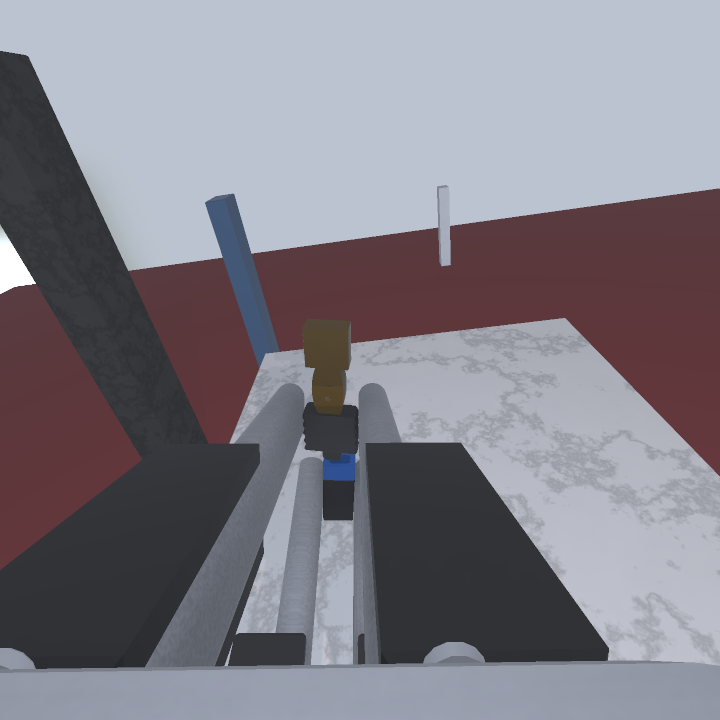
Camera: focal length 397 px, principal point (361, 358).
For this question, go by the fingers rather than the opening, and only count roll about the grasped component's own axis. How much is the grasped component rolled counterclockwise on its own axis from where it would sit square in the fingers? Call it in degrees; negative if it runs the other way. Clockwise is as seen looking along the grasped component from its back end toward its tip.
-8

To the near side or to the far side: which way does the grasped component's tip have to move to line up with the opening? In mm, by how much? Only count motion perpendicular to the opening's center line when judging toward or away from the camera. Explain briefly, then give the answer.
Tip at (332, 457), opening at (339, 458)
Gap along the axis ≈ 2.9 mm
Pushed straight in, it lands at (332, 462)
Its miss has a component of 4.1 px to the near side
Scale that way ≈ 1.71 px/mm
Offset = 4.1 / 1.71 = 2.4 mm
Answer: 2.4 mm to the far side

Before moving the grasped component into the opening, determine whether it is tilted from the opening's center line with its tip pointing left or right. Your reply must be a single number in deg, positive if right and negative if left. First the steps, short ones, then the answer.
Tip at (332, 457)
50 mm back along its center line: (328, 354)
If it were straight, that would be at (333, 354)
The difference has a component of 5.2 px left
At about 2.81 px/mm, that's 5.2 / 2.81 = 1.9 mm
Its back end leans asin(1.9 / 50) = 2° that way, so its tip points right
Answer: 2
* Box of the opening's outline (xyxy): [329, 453, 349, 462]
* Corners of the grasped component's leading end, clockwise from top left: (325, 453), (340, 455), (339, 460), (324, 459)
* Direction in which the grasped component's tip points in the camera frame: [-0.01, 0.86, 0.51]
